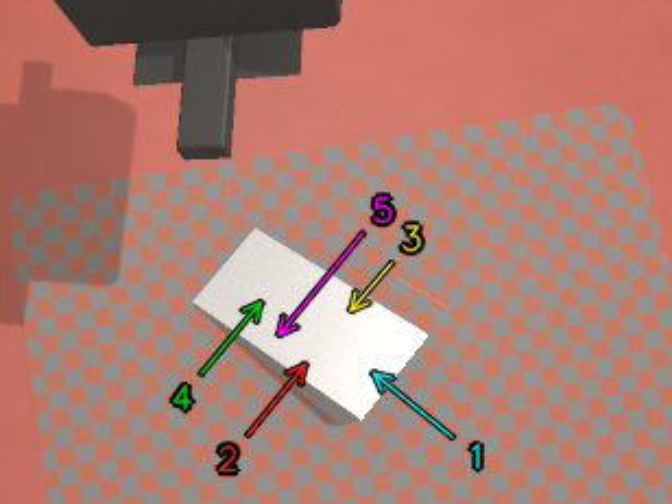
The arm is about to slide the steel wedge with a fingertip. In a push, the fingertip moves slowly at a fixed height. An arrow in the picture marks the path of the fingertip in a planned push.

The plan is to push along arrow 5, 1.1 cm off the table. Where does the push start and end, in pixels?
From [362, 233] to [279, 334]

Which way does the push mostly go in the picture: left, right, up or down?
down

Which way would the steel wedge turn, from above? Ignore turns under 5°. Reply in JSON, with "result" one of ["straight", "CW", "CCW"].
{"result": "CCW"}
